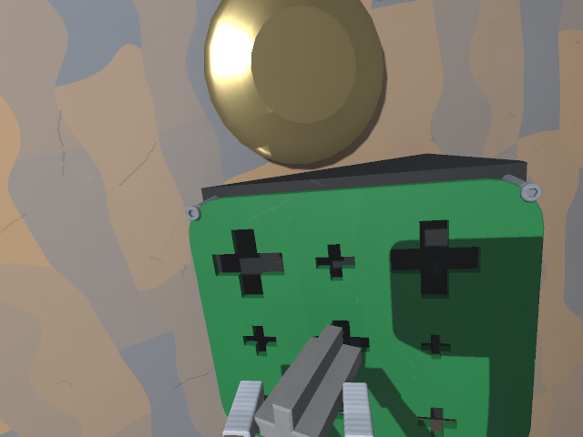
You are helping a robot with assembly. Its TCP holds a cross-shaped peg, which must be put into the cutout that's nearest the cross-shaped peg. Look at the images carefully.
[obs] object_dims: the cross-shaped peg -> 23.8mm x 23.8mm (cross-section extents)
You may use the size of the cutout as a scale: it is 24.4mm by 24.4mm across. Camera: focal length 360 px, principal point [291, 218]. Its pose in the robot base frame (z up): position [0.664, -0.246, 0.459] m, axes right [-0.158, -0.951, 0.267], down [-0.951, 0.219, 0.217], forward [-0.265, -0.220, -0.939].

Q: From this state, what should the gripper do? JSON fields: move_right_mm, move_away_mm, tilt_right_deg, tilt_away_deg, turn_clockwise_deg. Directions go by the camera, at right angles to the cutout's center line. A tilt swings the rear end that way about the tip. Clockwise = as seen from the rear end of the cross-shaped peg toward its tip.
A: {"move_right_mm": 2.5, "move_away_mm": 0.1, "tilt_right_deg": 14, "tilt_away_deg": -3, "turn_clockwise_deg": -3}

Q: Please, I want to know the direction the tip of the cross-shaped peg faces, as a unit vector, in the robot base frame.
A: [-0.03, -0.67, -0.74]

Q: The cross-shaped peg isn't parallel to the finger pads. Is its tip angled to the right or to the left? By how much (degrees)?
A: Right, 20.6°

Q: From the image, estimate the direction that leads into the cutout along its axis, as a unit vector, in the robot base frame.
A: [-0.02, -0.48, -0.88]

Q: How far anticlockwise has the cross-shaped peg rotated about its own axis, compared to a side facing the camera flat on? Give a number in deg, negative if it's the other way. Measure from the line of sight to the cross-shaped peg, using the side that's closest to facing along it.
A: 26.7

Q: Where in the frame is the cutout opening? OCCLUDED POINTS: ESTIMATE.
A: [342, 343]

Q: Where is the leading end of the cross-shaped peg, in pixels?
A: [336, 348]

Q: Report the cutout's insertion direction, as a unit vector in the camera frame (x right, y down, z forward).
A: [0.22, -0.28, 0.94]

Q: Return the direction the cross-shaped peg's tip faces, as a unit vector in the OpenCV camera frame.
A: [0.45, -0.28, 0.85]

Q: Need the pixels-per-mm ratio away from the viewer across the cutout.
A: 1.8

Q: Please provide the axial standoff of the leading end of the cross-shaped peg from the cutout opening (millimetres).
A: 4.2 mm

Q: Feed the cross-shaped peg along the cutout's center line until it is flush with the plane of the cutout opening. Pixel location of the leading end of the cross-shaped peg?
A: [337, 342]

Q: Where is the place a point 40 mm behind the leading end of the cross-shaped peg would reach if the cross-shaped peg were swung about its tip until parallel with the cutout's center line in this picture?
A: [324, 418]
